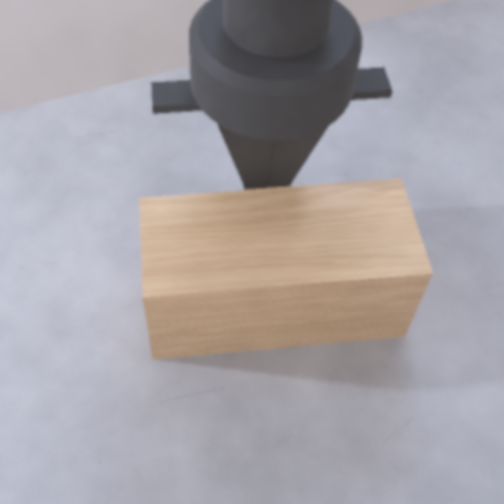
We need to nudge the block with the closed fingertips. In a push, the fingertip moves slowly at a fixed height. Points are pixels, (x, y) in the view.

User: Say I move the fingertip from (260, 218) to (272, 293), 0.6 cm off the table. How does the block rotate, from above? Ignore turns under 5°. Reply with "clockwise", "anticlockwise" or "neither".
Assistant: neither
